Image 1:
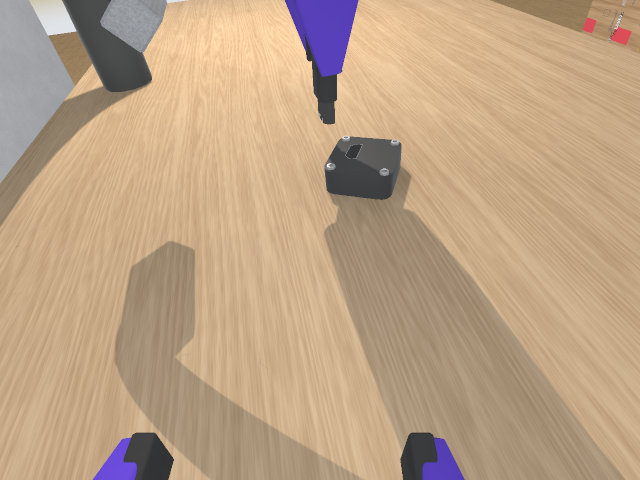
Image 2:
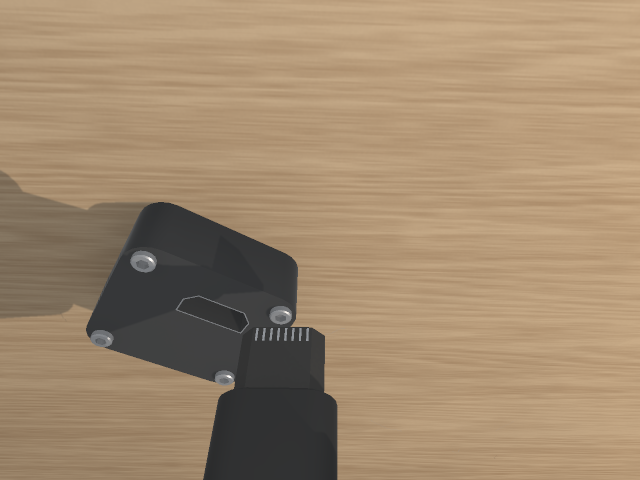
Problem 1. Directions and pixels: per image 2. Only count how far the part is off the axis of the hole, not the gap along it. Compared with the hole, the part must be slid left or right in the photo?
Left
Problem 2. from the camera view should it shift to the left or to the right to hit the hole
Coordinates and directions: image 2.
to the left
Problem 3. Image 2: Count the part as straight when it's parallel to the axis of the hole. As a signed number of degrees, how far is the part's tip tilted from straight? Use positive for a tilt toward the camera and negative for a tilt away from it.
+2.5°
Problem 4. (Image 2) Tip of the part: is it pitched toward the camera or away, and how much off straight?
Toward, 2.5°
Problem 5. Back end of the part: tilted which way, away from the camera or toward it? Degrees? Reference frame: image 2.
Away from the camera, 2.5°
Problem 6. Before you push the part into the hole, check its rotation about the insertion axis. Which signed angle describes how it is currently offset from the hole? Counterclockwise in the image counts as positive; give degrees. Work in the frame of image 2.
+33.4°
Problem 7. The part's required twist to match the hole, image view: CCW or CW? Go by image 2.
CW
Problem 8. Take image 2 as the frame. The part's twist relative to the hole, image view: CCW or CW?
CCW
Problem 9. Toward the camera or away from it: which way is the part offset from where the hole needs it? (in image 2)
Toward
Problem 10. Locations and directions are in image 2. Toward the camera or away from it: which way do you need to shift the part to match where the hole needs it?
Away
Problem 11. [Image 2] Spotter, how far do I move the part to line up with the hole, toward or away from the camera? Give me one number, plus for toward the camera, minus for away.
-17.8 mm
